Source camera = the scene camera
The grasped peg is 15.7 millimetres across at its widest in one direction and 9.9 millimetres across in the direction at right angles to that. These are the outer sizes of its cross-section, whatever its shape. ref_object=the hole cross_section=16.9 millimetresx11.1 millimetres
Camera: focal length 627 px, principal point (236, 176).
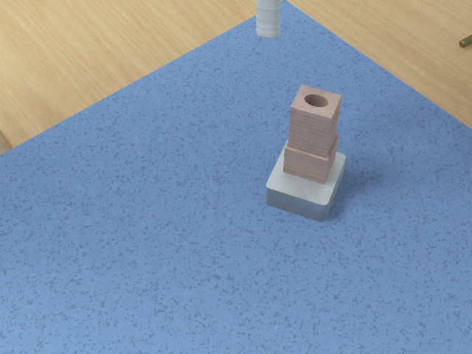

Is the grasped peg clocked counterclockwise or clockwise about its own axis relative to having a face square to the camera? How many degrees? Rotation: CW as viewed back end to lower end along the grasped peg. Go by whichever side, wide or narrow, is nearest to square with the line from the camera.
20.8° clockwise

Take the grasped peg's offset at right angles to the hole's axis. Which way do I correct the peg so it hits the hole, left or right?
right

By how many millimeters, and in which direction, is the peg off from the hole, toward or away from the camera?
11.1 mm away from the camera

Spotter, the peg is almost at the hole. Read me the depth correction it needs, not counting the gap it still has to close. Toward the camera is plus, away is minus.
+11.1 mm

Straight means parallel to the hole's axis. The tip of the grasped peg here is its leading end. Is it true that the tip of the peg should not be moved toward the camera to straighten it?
Yes

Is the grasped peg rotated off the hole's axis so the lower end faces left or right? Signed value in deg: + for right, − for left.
1.7

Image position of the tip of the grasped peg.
(268, 35)

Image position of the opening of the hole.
(316, 100)

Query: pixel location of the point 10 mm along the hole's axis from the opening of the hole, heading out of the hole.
(317, 90)

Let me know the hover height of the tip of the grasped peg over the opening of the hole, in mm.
45.2

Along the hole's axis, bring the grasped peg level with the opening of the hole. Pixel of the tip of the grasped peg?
(267, 86)

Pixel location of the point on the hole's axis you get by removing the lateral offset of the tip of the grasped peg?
(322, 49)

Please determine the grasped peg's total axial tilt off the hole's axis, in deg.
10.3
